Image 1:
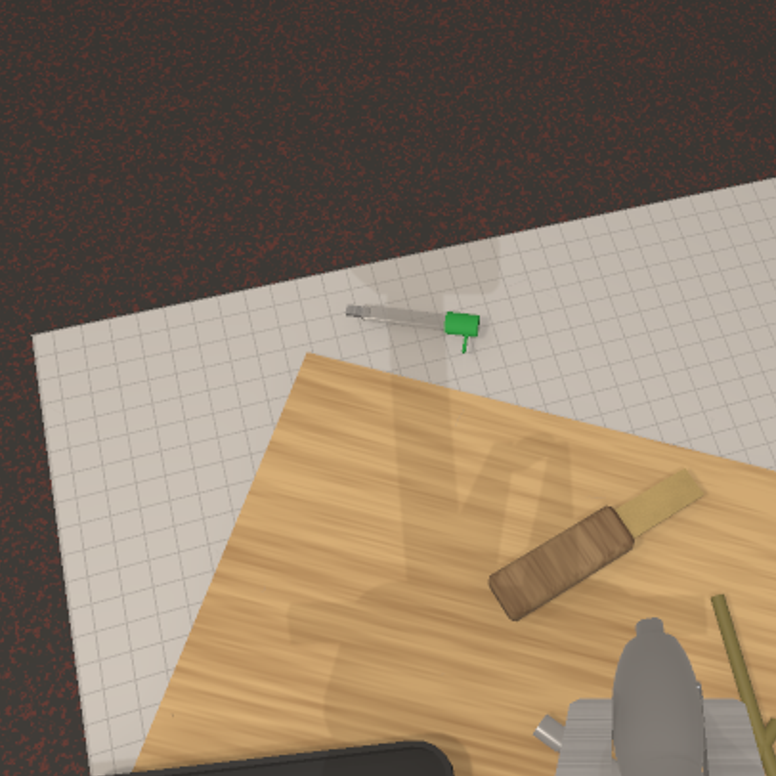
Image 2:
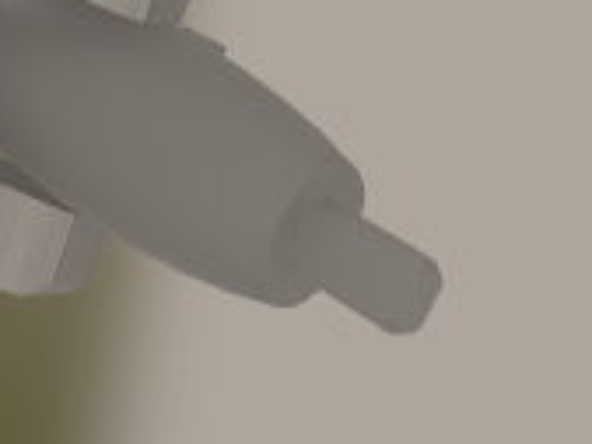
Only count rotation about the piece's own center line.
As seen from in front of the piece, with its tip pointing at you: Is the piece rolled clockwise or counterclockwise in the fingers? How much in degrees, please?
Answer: clockwise, 10 degrees

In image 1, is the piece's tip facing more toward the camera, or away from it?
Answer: away
